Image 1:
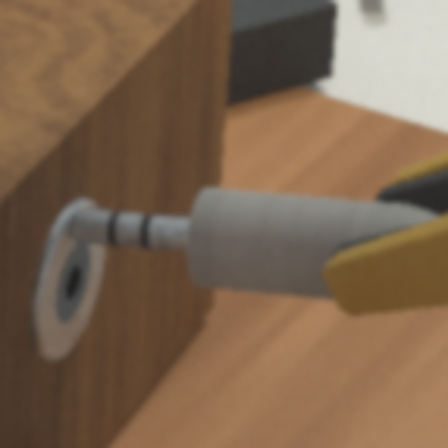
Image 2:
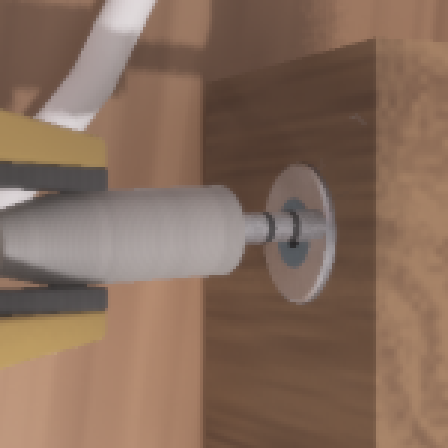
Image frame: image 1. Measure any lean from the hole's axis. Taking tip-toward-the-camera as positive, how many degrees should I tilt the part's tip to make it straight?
2 degrees
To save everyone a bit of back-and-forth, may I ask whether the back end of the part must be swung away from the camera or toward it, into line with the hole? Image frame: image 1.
Away
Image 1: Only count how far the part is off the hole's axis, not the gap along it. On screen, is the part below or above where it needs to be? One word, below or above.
above
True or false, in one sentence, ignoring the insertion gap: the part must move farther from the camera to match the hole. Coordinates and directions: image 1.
True, it must move farther from the camera.
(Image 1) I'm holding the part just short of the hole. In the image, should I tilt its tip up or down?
Up
